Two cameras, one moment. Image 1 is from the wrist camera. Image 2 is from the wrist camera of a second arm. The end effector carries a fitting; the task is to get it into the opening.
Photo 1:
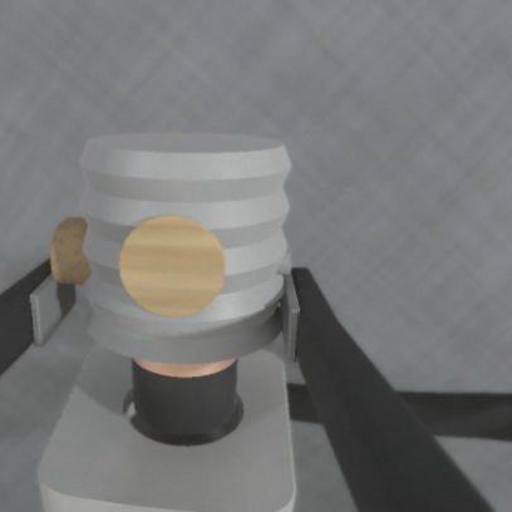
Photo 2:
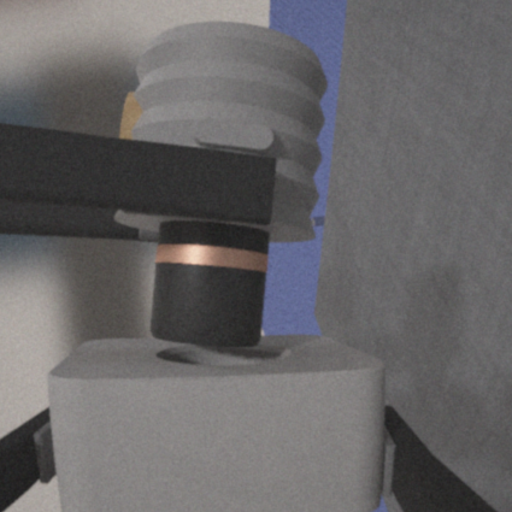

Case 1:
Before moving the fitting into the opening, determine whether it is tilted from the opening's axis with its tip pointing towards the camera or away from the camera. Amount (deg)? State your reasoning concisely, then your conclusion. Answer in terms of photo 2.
If it were straight, the fitting would be seen about 82° from end-on
It's seen about 85° from end-on
Its tail end leans 85 - 82 = 3° away from the camera, so its tip points towards the camera
Final answer: Towards, 3°
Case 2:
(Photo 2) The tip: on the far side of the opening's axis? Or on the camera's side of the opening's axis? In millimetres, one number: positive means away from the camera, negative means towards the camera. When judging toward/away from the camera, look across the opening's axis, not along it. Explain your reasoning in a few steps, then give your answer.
Photo 2: tip at (205, 340), opening at (223, 352)
Photo 1: tip at (185, 407), opening at (183, 406)
Let g be the gap along the axis, d the offset away from photo 2's camera, and s the offset to the right in photo 2
s ≈ -3.5 mm
In photo 2 it looks 2.4 mm out along the axis: 0.99 g + 0.16 d = 2.4
In photo 1 it looks 0.3 mm across the axis (right is positive): -0.99 d + 0.16 s = 0.3
Solving: g = 2.6 mm, d = -0.9 mm
Final answer: -0.9
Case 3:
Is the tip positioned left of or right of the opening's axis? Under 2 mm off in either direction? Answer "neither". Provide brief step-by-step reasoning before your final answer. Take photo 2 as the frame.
Tip at (205, 340), opening at (223, 352)
Gap along the axis ≈ 2.6 mm
Pushed straight in, it lands at (205, 353)
Its miss has a component of 18.5 px left
Scale that way ≈ 5.29 px/mm
Offset = 18.5 / 5.29 = 3.5 mm
Final answer: Left
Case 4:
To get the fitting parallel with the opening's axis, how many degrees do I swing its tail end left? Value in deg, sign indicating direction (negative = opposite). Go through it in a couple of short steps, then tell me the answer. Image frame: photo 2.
Tip at (205, 340)
50 mm back along its center line: (230, 84)
If it were straight, that would be at (205, 79)
The difference has a component of 25.3 px right
At about 5.12 px/mm, that's 25.3 / 5.12 = 4.9 mm
Its tail end leans asin(4.9 / 50) = 6° that way, so its tip points left
Final answer: +6
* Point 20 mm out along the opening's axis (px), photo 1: (185, 328)
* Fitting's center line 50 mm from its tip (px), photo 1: (185, 167)
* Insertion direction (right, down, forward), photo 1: [-0.06, 0.98, 0.20]
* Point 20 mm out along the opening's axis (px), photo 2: (222, 246)
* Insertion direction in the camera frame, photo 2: [0.01, 1.00, 0.04]
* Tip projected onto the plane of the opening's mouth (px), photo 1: (184, 417)
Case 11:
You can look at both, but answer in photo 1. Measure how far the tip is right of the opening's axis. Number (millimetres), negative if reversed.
+0.4
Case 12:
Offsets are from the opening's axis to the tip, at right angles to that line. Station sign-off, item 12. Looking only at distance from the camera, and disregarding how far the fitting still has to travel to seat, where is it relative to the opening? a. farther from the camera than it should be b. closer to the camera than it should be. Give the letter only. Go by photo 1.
b
